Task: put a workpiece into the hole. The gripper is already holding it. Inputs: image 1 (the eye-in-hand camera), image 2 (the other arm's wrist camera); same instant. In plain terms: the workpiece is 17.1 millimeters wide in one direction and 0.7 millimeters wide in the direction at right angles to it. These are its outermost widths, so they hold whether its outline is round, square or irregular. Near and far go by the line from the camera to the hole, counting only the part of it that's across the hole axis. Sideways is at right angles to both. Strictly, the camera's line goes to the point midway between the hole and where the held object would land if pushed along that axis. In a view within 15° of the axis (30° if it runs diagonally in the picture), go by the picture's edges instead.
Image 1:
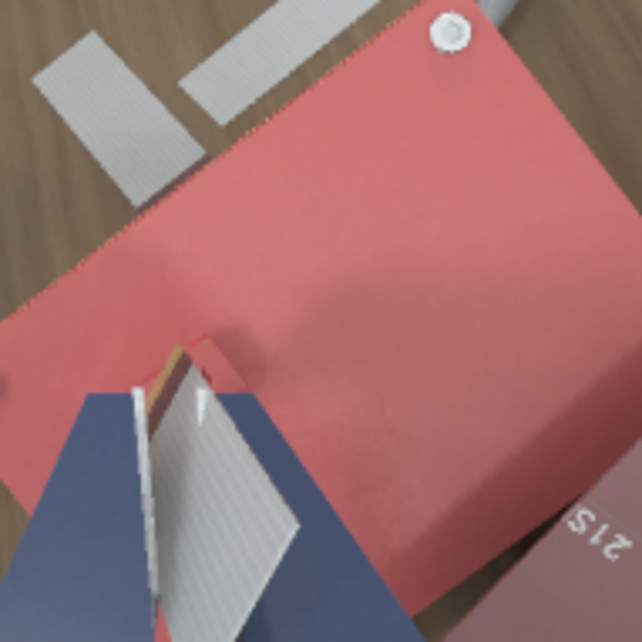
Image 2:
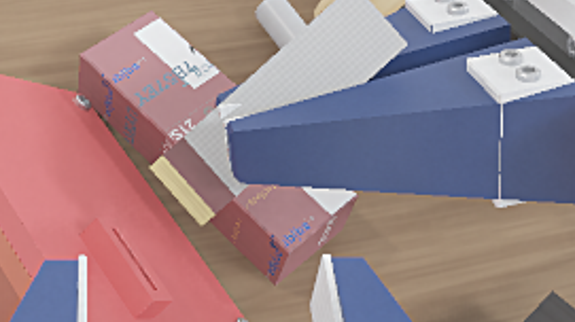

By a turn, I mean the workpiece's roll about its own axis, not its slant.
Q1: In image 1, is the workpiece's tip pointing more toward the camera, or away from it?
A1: Away
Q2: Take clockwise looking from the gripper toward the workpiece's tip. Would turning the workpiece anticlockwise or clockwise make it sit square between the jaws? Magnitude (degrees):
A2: Anticlockwise, 27°
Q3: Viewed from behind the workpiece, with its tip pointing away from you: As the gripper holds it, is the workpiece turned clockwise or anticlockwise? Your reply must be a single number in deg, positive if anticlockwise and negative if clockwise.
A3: -27
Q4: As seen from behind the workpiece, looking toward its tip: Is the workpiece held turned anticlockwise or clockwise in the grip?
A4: Clockwise
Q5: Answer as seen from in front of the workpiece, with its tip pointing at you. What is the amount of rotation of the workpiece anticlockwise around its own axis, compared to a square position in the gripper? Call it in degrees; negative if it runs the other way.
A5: 27
